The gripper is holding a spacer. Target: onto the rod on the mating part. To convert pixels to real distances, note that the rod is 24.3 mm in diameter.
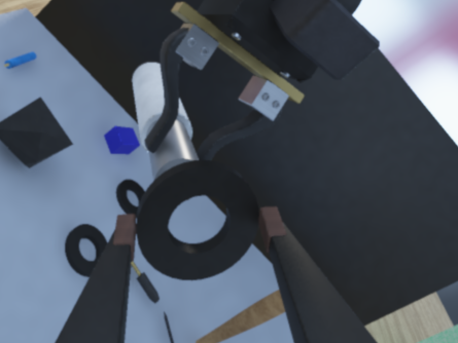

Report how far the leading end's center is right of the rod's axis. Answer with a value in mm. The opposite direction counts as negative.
3.0
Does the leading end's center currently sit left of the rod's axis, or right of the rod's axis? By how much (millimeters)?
3.0 mm right
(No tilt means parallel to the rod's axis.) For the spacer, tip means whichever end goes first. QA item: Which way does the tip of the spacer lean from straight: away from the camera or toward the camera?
The tip leans 7° away from the camera.
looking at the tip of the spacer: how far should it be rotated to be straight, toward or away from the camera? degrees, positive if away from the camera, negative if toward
-7°
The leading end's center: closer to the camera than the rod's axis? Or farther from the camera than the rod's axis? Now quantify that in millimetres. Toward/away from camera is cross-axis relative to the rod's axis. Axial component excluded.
4.5 mm farther
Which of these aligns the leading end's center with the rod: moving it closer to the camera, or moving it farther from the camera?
closer
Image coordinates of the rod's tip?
(179, 180)
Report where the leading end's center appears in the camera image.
(197, 215)
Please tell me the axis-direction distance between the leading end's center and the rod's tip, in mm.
21.4
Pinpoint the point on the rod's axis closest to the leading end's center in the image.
(187, 210)
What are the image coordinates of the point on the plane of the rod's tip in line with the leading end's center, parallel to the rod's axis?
(187, 186)
